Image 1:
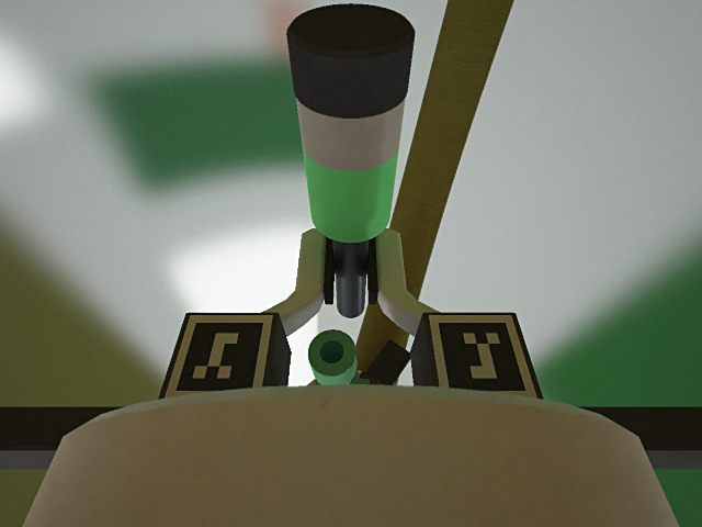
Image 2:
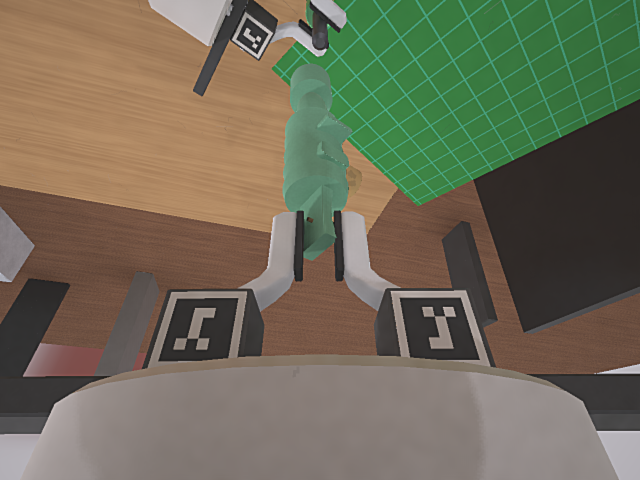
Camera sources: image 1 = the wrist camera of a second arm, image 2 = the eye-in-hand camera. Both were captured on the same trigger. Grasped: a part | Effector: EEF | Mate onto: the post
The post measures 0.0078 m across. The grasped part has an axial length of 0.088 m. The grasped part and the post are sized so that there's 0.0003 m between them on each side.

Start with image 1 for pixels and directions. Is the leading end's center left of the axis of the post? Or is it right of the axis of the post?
Left
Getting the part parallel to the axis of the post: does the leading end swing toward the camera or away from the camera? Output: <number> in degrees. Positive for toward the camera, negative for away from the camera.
-1
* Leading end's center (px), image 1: (331, 351)
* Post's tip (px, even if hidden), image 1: (350, 308)
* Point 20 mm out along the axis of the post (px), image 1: (350, 339)
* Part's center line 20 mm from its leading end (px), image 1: (335, 370)
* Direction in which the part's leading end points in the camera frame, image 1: [-0.03, -0.58, -0.81]
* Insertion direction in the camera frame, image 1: [0.00, -0.60, -0.80]
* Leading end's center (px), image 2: (310, 84)
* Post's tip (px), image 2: (320, 43)
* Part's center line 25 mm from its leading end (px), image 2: (312, 115)
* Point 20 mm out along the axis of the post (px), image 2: (320, 61)
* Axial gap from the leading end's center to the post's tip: 30 mm
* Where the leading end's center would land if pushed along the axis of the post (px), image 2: (311, 54)
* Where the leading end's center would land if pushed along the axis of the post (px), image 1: (327, 309)
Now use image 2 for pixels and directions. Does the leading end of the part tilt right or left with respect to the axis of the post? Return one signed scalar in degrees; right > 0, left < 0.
-2
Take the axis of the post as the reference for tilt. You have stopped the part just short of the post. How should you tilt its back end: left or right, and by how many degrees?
Left, 2°
